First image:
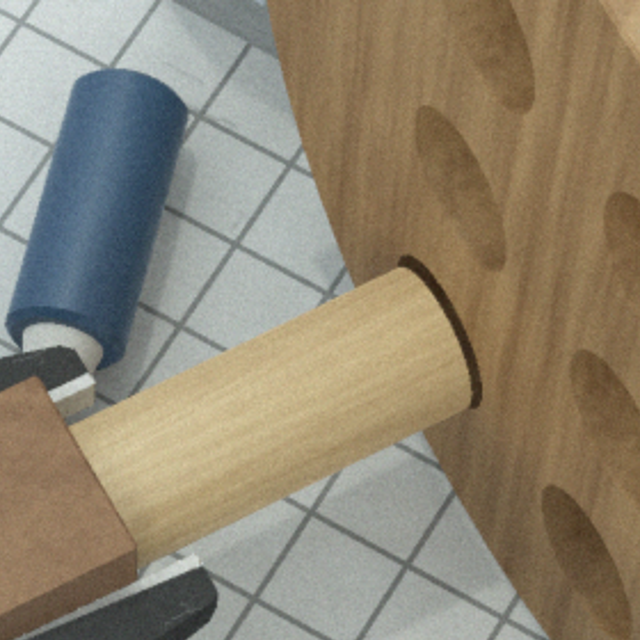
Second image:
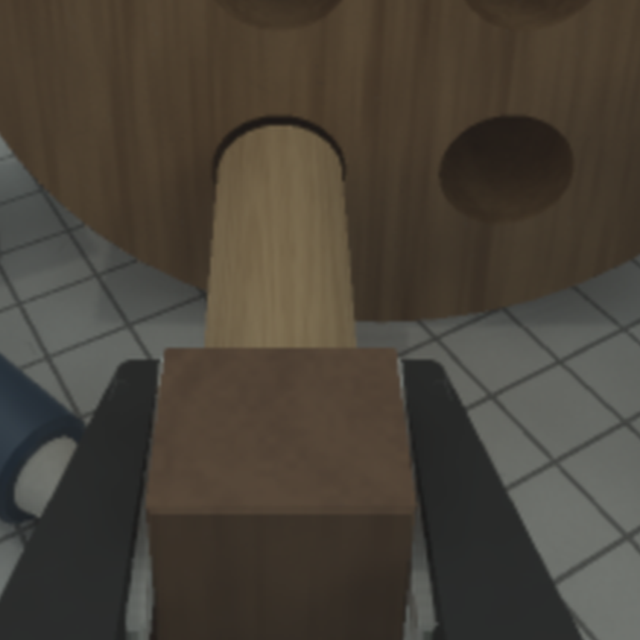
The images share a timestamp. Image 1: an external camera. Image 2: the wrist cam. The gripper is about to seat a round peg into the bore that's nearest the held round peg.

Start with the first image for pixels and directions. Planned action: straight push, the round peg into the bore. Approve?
Yes. It's lined up and straight, so slide it straight in.
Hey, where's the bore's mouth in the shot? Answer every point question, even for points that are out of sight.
(439, 332)
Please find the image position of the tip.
(431, 338)
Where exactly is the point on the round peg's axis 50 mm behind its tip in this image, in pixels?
(75, 512)
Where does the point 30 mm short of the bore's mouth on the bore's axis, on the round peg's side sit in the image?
(226, 435)
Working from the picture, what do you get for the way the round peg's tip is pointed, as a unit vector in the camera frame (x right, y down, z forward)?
[0.88, -0.44, 0.16]
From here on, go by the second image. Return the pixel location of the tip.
(279, 177)
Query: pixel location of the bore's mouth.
(278, 171)
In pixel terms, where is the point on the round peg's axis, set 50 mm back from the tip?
(280, 438)
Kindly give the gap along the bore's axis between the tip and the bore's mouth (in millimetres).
1 mm
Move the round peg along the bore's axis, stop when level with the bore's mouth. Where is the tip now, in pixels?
(279, 172)
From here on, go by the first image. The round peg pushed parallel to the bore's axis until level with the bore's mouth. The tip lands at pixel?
(440, 334)
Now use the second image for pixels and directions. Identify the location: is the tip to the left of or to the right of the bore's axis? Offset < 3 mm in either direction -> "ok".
ok
